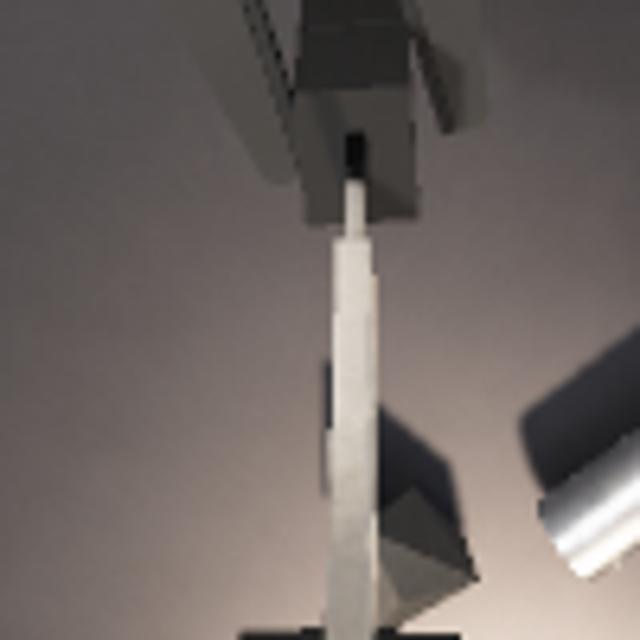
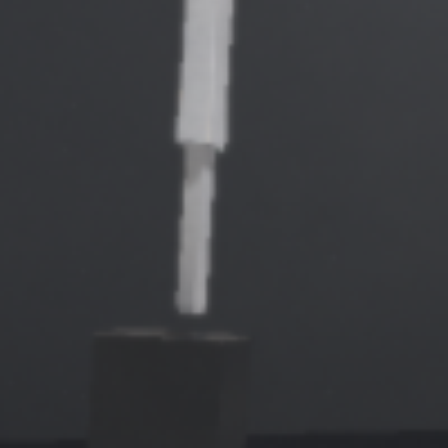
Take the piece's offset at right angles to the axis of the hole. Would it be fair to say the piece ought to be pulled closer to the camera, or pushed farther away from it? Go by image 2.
pulled
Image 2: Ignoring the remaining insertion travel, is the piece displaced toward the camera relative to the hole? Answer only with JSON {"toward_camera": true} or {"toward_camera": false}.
{"toward_camera": false}
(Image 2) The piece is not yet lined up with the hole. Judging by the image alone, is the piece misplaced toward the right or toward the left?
Toward the right
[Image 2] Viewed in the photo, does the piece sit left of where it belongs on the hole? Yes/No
No
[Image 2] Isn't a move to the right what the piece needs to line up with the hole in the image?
No
